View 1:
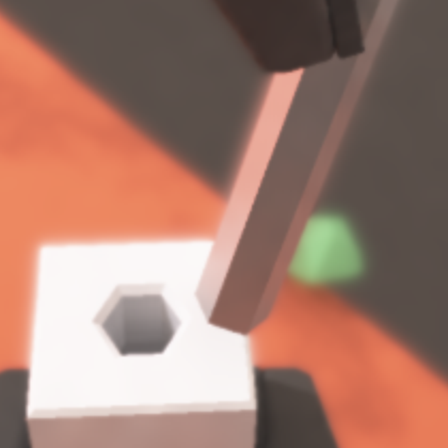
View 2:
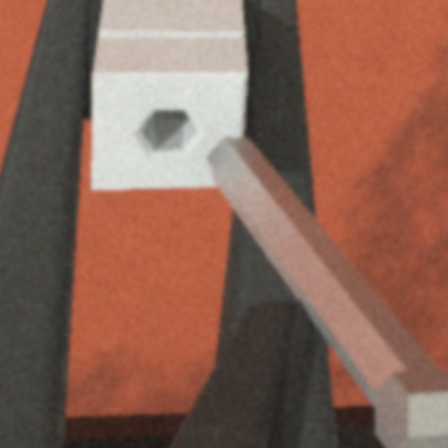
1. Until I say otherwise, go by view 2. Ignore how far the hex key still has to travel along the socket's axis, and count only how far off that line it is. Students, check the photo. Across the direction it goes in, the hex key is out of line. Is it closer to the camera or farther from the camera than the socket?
Farther

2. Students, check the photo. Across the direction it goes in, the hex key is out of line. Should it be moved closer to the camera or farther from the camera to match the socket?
Closer

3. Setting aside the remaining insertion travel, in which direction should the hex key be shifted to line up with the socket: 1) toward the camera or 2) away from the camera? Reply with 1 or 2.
1

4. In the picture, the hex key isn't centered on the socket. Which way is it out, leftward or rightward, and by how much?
Rightward, 6 mm

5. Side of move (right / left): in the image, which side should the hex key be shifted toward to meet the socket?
Left

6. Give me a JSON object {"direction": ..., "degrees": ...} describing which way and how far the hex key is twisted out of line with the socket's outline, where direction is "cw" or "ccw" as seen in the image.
{"direction": "cw", "degrees": 13}

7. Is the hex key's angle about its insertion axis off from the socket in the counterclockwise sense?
No.

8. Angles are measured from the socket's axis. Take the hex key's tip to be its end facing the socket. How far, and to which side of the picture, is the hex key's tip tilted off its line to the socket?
16° to the left

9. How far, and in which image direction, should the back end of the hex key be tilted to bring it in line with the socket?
16° to the left

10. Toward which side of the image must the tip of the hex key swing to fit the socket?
Right

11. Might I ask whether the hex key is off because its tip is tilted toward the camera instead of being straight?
No
